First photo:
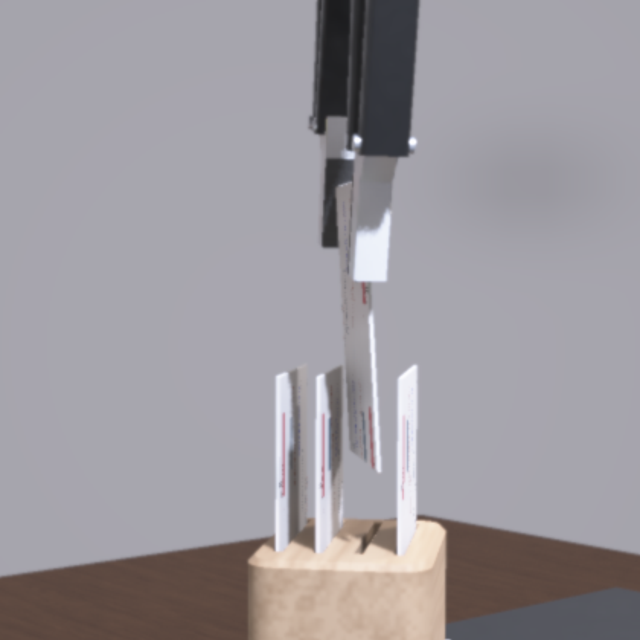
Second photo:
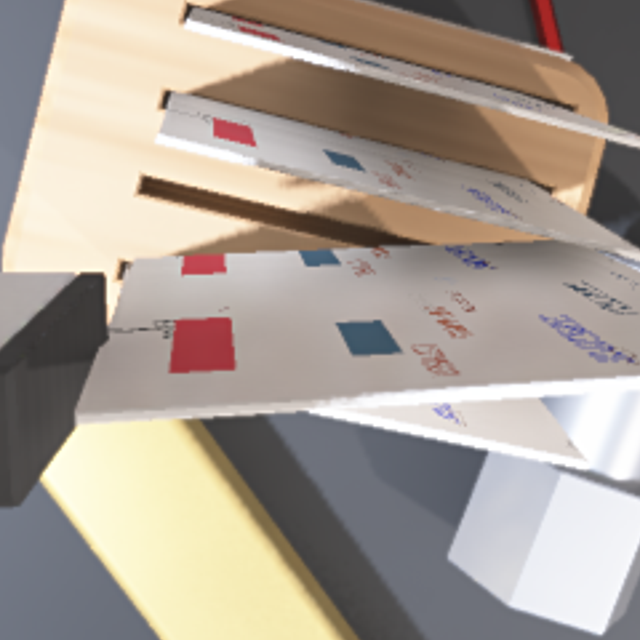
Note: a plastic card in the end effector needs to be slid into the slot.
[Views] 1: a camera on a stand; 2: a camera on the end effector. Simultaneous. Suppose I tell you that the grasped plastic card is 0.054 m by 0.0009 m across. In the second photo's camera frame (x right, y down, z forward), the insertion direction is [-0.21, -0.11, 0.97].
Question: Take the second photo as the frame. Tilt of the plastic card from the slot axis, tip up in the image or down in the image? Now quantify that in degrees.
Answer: 3 deg down

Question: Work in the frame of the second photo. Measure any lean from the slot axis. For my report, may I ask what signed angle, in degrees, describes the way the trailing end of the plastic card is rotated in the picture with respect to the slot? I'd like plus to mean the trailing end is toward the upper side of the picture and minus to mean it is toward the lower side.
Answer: +3°

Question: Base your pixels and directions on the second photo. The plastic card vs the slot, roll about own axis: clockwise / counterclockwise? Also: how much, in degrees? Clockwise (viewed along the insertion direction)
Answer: 16 deg counterclockwise

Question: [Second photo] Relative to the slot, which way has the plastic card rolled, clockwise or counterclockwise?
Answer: counterclockwise

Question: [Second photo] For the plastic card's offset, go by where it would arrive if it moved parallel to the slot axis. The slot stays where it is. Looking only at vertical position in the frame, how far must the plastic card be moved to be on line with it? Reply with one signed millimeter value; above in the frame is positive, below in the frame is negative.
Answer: -1 mm

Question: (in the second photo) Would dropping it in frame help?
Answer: Yes

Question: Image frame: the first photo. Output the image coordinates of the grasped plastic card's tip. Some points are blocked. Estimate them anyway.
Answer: (364, 460)

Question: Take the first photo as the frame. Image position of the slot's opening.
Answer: (368, 536)

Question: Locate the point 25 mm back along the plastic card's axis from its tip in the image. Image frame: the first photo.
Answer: (360, 380)

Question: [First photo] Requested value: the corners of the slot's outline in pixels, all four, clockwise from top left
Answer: (373, 521), (382, 521), (362, 553), (353, 553)

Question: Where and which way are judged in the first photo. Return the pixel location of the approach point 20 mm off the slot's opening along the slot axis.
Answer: (368, 472)

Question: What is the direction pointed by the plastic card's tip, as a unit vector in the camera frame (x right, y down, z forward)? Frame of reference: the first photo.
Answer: [0.06, 1.00, 0.06]

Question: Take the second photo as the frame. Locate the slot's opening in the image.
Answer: (340, 232)

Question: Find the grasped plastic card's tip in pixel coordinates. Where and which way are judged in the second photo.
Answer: (358, 251)

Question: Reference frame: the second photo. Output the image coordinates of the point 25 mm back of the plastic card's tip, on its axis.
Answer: (381, 278)

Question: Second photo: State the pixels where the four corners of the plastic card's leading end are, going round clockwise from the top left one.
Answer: (146, 257), (559, 239), (559, 246), (146, 264)

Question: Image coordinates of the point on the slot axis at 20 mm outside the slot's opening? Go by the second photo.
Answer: (354, 257)

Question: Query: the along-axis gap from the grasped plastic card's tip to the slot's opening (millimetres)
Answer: 24

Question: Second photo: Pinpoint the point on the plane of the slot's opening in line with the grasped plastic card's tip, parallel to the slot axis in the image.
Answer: (342, 222)

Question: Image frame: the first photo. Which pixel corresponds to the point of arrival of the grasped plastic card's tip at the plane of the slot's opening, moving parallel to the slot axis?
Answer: (364, 536)

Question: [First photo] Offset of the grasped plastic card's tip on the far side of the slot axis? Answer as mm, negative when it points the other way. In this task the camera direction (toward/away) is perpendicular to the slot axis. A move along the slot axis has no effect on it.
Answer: 0

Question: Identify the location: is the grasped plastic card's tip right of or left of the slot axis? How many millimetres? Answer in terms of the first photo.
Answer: 1 mm left
